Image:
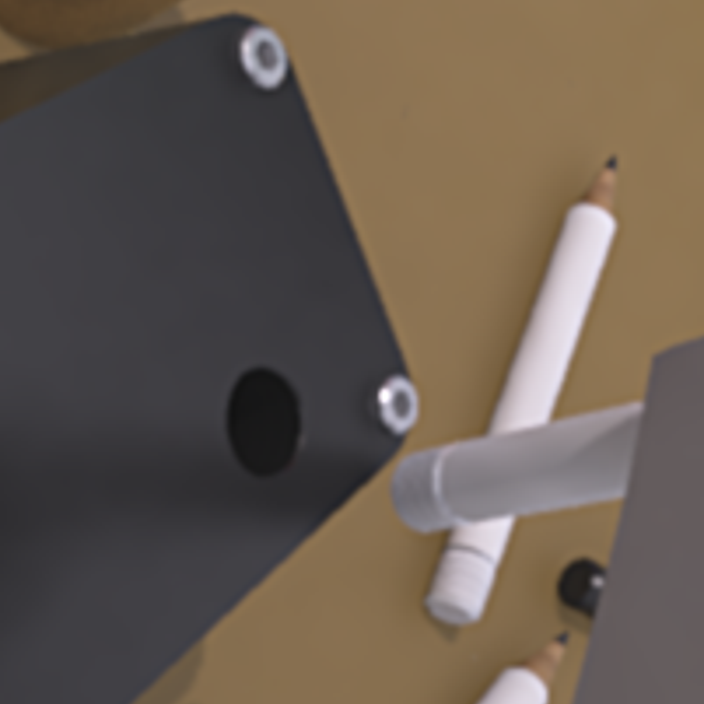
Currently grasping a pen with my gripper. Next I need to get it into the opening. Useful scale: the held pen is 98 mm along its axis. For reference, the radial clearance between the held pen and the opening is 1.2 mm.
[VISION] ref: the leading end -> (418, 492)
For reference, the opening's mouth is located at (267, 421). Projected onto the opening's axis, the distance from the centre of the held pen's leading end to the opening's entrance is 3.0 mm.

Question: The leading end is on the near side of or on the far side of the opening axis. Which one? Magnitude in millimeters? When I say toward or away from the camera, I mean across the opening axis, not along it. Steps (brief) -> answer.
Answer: Leading end at (418, 492), opening at (267, 421)
Gap along the axis ≈ 3.0 mm
Pushed straight in, it lands at (397, 494)
Its miss has a component of 125.2 px to the far side
Scale that way ≈ 6.2 px/mm
Offset = 125.2 / 6.2 = 20.2 mm
Final answer: 20.2 mm to the far side
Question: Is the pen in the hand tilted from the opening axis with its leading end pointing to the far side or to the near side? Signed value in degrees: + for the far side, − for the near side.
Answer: 17
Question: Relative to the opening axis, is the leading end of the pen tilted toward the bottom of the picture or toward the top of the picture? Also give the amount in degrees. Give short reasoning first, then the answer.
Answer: Leading end at (418, 492)
30 mm back along its center line: (597, 456)
If it were straight, that would be at (654, 477)
The difference has a component of 26.1 px toward the top of the picture
At about 9.89 px/mm, that's 26.1 / 9.89 = 2.6 mm
Its tail end leans asin(2.6 / 30) = 5° that way, so its leading end points toward the bottom of the picture
Final answer: 5° down
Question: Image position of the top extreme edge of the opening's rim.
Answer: (263, 367)
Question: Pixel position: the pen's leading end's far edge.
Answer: (443, 489)
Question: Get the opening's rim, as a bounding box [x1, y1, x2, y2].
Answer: [228, 367, 303, 476]
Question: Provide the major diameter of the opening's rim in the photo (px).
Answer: 109
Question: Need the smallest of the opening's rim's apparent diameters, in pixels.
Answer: 75
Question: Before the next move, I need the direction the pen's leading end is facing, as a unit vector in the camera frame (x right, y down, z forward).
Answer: [-0.73, 0.18, 0.66]
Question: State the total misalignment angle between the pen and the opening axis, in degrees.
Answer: 17
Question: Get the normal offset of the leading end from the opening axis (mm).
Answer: 22.0
